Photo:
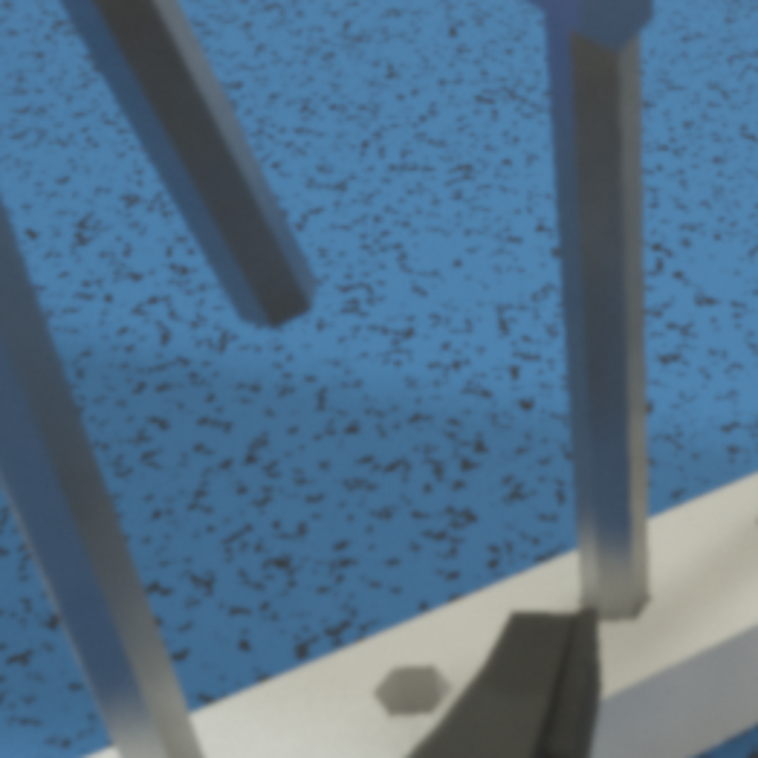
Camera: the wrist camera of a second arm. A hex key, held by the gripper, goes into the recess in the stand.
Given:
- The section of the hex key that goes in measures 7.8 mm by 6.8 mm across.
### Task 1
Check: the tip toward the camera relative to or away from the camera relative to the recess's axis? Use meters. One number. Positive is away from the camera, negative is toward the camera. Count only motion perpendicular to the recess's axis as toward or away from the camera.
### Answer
0.0128
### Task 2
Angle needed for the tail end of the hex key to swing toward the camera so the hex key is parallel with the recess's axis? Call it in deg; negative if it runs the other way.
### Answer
-5.1
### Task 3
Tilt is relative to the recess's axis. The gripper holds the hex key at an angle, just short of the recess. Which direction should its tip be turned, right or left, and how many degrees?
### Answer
Left, 13.3 degrees
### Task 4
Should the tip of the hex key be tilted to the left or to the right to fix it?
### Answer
The tip should be tilted to the left.
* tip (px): [281, 305]
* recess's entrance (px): [412, 690]
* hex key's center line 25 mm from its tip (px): [142, 44]
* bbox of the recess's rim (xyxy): [373, 664, 451, 716]
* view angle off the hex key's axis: 57.4°
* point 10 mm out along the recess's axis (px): [399, 620]
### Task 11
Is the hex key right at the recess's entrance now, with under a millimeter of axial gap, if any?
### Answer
no
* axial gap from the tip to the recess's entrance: 0.0388 m
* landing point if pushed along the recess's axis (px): [352, 620]
